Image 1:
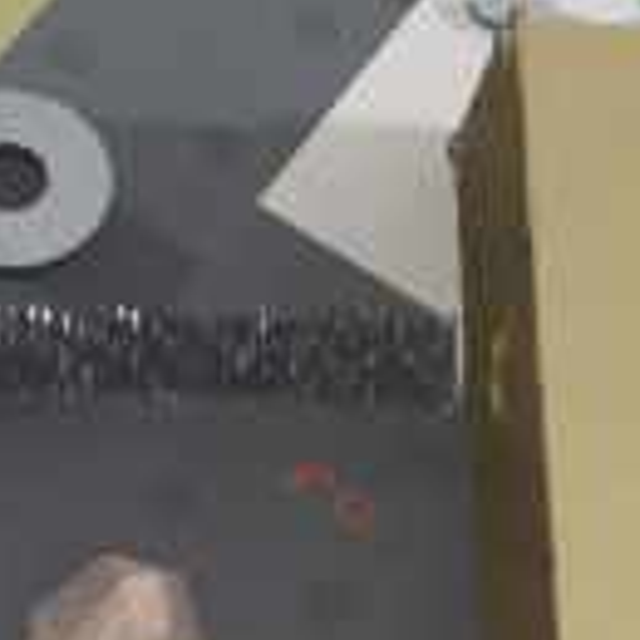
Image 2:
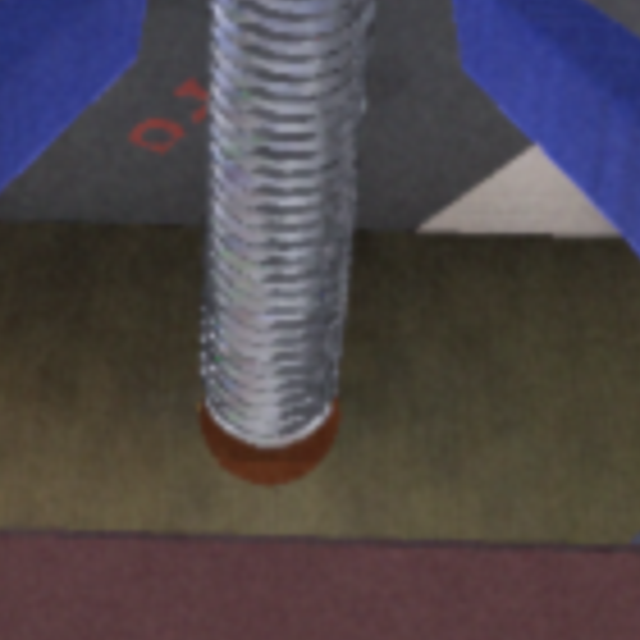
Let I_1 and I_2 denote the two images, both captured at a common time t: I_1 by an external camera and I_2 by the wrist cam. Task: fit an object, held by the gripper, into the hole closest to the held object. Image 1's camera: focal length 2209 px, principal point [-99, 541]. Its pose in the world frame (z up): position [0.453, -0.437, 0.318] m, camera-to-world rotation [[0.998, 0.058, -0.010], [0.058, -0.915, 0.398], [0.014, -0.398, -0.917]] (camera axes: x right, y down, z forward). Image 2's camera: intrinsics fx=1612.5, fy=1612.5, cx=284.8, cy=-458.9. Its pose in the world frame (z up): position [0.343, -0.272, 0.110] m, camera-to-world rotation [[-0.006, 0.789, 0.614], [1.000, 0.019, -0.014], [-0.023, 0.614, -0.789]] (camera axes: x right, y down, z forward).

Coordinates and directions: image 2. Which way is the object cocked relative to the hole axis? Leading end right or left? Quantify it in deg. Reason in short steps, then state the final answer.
Leading end at [269, 381]
50 mm back along its center line: [287, 83]
If it were straight, that would be at [269, 135]
The difference has a component of 18.5 px right
At about 10.32 px/mm, that's 18.5 / 10.32 = 1.8 mm
Its rear end leans asin(1.8 / 50) = 2° that way, so its leading end points left
Answer: left, 2 deg
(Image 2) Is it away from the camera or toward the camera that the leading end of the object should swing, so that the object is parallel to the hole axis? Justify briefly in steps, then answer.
Leading end at [269, 381]
50 mm back along its center line: [287, 83]
If it were straight, that would be at [269, 135]
The difference has a component of 53.6 px away from the camera
At about 9.21 px/mm, that's 53.6 / 9.21 = 5.8 mm
Its rear end leans asin(5.8 / 50) = 7° that way, so its leading end points toward the camera
Answer: away
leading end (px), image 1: [458, 363]
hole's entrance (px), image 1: [505, 365]
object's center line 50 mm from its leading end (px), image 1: [126, 353]
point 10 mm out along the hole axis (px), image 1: [438, 361]
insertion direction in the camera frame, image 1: [1.00, 0.06, -0.01]
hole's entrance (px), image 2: [269, 410]
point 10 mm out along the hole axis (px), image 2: [269, 369]
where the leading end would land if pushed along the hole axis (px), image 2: [269, 409]
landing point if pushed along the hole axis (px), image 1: [504, 365]
